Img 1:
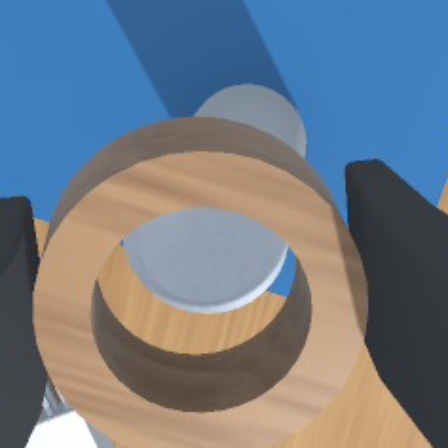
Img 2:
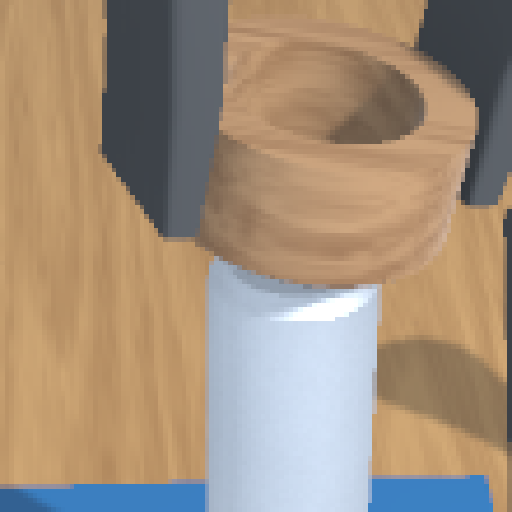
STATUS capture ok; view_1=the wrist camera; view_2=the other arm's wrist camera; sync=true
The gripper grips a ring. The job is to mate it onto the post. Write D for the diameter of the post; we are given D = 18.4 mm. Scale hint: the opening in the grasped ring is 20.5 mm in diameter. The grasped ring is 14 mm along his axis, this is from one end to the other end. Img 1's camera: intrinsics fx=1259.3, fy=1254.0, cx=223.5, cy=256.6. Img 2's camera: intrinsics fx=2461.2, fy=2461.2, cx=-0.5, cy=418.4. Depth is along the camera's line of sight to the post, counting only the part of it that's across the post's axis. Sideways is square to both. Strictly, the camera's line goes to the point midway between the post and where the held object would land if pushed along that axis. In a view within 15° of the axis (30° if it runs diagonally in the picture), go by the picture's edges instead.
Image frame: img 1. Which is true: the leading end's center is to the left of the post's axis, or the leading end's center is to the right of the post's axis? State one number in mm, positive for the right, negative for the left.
0
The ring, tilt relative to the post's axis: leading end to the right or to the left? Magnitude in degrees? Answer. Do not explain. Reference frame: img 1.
10° left
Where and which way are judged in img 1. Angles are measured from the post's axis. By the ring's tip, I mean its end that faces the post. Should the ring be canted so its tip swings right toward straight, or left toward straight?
Right
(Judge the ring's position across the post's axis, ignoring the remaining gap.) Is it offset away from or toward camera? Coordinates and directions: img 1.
Away
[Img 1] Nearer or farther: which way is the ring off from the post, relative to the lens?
Farther
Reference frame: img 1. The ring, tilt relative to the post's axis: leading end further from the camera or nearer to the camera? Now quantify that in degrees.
1° nearer
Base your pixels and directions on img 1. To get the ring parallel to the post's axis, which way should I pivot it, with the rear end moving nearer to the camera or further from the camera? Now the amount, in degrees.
1° nearer
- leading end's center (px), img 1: (196, 263)
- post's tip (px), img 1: (203, 238)
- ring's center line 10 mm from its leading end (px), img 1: (200, 298)
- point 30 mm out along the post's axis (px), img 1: (164, 321)
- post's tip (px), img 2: (294, 259)
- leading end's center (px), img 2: (300, 204)
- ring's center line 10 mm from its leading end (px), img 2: (319, 122)
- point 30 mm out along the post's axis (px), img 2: (301, 2)
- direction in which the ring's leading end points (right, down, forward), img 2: [-0.12, 0.79, 0.61]
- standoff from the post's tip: 7 mm
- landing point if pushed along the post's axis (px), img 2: (298, 263)
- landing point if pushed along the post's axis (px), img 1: (204, 245)
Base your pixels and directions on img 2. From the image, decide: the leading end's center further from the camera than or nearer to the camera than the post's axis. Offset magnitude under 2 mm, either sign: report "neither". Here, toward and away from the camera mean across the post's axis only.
neither
